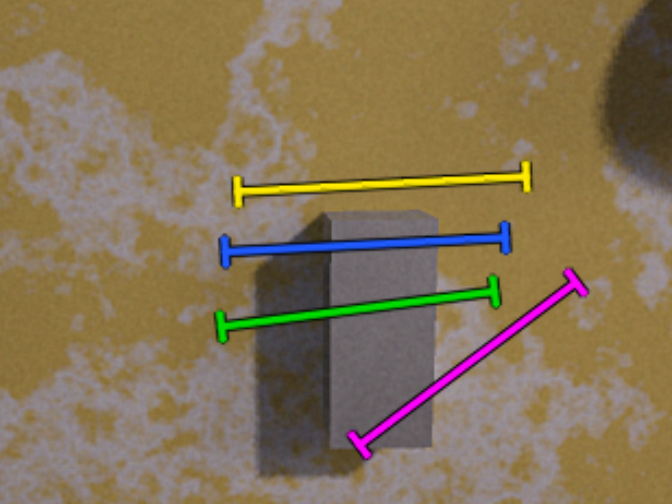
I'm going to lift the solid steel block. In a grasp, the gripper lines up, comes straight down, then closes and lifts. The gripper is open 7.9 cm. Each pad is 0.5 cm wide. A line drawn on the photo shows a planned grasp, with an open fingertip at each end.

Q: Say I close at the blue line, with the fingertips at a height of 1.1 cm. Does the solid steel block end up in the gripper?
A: Yes
